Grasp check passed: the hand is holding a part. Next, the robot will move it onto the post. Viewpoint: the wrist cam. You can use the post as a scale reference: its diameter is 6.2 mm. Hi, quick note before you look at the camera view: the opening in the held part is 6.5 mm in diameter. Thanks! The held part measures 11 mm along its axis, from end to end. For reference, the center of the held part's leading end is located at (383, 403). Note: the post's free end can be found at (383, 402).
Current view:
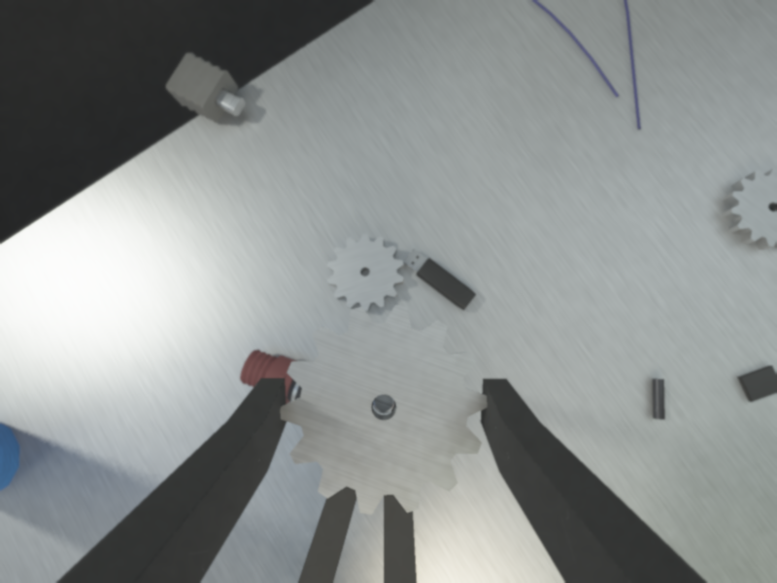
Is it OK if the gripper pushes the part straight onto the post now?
Yes. It's lined up and straight, so guide it straight on.
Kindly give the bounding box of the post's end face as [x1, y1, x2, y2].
[375, 393, 392, 411]
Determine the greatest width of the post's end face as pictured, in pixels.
18
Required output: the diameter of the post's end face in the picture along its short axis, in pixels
18
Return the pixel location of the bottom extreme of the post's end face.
(383, 411)
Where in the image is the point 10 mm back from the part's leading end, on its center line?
(383, 407)
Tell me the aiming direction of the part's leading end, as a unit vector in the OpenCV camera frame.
[-0.01, 0.12, 0.99]
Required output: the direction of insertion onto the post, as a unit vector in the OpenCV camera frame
[-0.01, 0.12, 0.99]
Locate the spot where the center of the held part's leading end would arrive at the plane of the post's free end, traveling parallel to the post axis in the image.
(383, 402)
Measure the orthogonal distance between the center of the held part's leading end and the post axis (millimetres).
0
